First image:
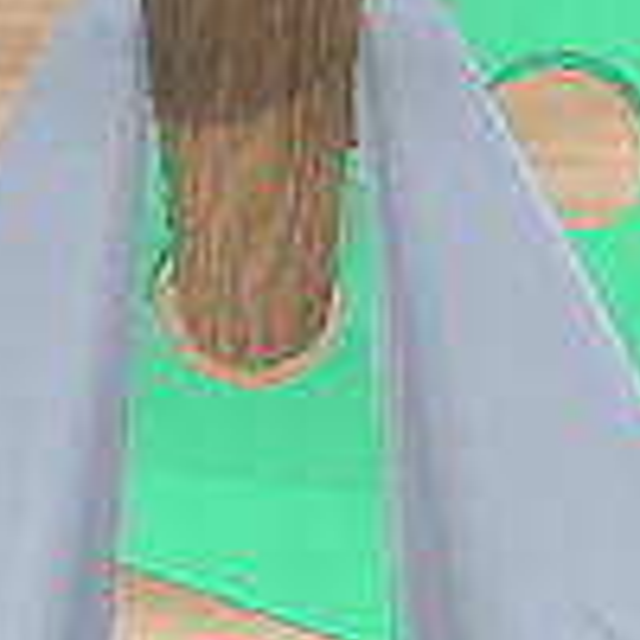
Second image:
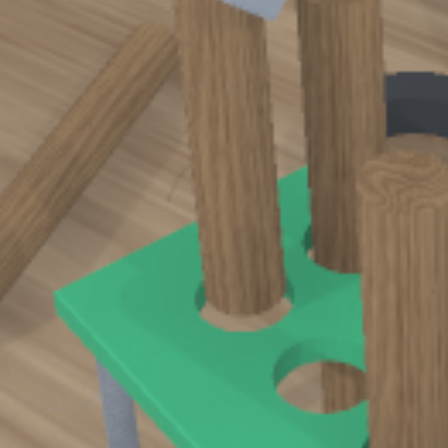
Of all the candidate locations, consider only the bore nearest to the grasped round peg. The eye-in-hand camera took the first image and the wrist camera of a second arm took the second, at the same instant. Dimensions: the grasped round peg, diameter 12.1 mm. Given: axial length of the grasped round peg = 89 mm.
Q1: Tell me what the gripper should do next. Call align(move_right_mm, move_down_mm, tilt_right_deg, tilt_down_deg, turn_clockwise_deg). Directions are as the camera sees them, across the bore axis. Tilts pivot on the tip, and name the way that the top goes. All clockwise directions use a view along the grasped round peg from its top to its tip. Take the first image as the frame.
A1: align(-0.7, -0.5, 0, 0, 0)
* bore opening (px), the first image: (245, 293)
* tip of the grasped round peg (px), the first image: (253, 291)
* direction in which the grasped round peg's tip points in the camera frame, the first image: [0.00, 0.40, 0.92]
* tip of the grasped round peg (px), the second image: (245, 287)
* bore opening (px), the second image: (244, 296)
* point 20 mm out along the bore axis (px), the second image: (235, 192)
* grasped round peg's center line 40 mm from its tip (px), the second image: (224, 69)
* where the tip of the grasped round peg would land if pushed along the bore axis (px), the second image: (246, 300)
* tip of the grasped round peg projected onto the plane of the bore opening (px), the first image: (253, 299)
